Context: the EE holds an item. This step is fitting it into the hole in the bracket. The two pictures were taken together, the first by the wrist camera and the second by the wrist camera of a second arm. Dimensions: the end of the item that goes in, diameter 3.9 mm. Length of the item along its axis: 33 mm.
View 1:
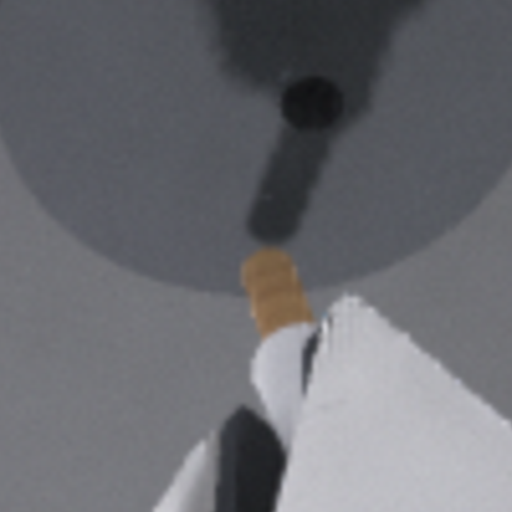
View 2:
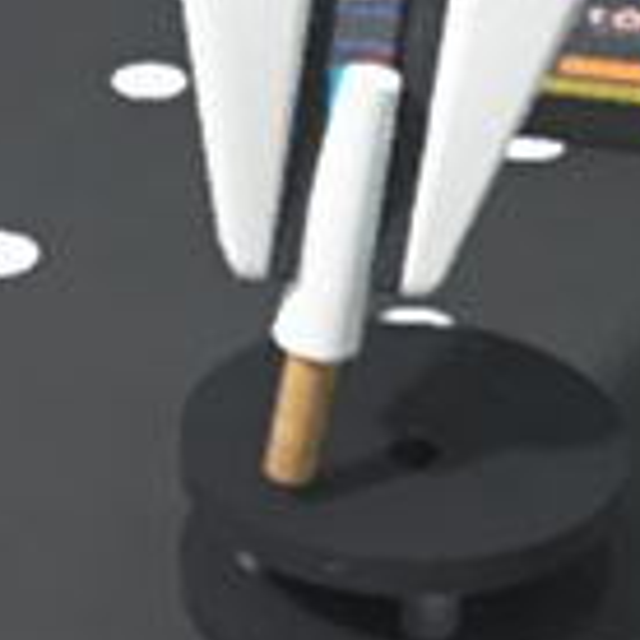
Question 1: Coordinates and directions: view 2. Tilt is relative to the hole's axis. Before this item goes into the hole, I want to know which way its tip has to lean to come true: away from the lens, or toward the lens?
Away from the lens
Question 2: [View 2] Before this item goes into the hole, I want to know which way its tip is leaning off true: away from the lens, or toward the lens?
Toward the lens
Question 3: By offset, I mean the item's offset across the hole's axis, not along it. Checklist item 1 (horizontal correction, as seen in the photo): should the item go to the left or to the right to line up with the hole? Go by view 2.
Right
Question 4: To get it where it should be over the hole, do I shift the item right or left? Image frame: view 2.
right
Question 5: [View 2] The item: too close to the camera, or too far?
Too close
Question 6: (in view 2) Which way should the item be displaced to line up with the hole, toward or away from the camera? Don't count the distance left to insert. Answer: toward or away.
away
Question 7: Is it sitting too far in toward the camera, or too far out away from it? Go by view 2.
Too far in toward the camera
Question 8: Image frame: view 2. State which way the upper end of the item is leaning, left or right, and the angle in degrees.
Right, 8 degrees
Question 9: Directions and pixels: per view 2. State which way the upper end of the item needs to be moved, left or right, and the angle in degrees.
Left, 8 degrees
